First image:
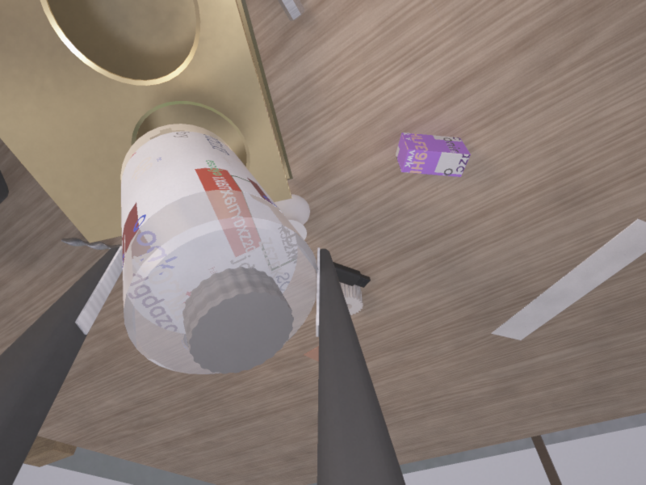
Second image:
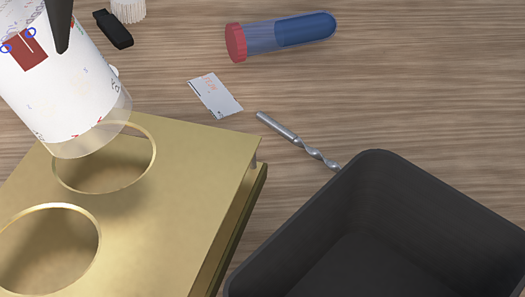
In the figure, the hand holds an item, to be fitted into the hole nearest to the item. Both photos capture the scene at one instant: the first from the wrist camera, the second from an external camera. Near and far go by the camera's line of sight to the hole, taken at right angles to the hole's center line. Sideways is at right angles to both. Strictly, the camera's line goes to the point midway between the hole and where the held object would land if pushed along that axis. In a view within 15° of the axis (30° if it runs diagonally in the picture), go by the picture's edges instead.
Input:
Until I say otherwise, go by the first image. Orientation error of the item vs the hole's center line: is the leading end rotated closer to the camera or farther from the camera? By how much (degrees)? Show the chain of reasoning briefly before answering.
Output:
Leading end at (184, 180)
50 mm back along its center line: (201, 223)
If it were straight, that would be at (167, 244)
The difference has a component of 23.7 px closer to the camera
At about 1.76 px/mm, that's 23.7 / 1.76 = 13.5 mm
Its tail end leans asin(13.5 / 50) = 16° that way, so its leading end points farther from the camera
=> 16 deg farther
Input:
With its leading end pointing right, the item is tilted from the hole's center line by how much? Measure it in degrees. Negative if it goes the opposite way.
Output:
-12
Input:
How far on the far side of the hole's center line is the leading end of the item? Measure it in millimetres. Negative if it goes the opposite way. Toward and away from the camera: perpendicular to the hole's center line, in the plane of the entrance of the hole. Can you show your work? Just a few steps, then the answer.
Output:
The first image: leading end at (184, 180), hole at (192, 157)
The second image: leading end at (91, 124), hole at (104, 155)
Let g be the gap along the axis, d the offset away from the first image's camera, and s the offset to the right in the first image
s ≈ -1.2 mm
In the first image it looks 12.8 mm out along the axis: 0.51 g + 0.86 d = 12.8
In the second image it looks 20.2 mm out along the axis: 0.73 g + 0.2 d + 0.66 s = 20.2
Solving: g = 29.5 mm, d = -2.6 mm
=> -2.6
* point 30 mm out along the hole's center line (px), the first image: (185, 185)
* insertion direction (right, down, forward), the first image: [-0.12, -0.68, 0.73]
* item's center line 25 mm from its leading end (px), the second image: (68, 95)
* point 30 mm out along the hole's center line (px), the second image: (94, 121)
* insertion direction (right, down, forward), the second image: [0.04, 0.71, 0.70]
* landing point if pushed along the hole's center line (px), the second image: (101, 158)
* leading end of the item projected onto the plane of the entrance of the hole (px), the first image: (191, 152)
